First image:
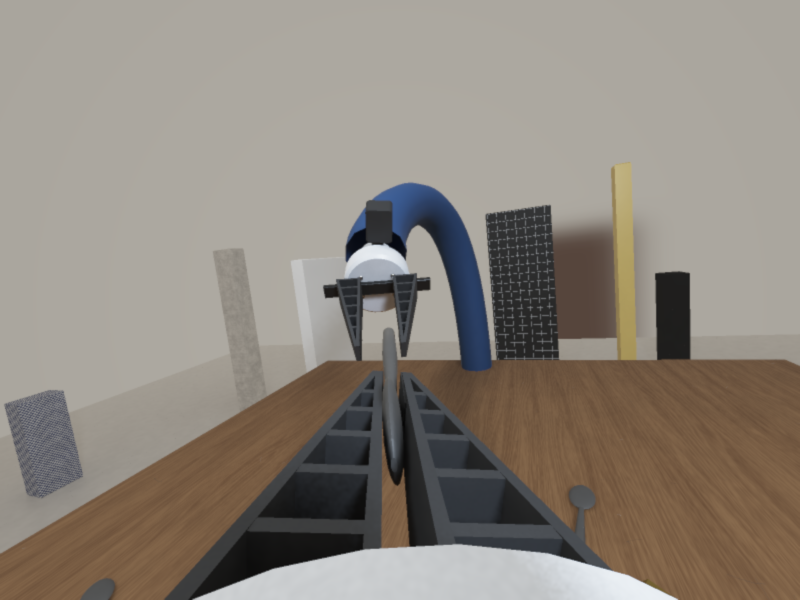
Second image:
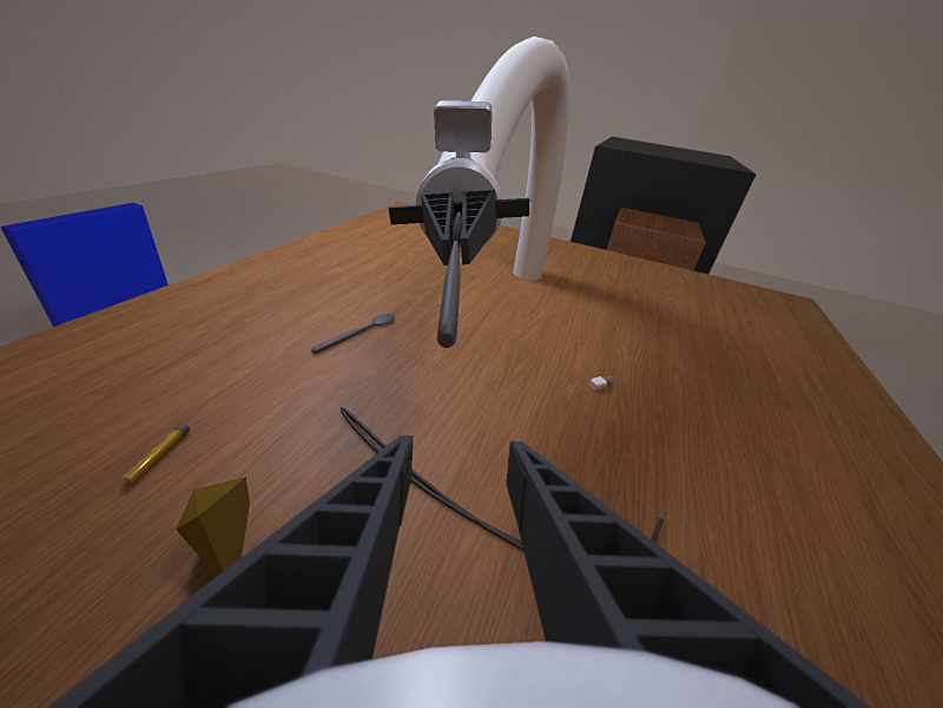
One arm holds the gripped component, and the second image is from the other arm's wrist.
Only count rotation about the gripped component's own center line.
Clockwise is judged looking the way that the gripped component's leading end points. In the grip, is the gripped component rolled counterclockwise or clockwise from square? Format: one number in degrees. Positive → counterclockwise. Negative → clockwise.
9.9

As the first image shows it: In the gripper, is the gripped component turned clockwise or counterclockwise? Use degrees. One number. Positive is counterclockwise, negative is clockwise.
9.9

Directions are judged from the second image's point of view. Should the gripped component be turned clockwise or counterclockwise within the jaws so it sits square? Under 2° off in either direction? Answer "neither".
counterclockwise

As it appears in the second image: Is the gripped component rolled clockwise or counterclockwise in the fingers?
clockwise
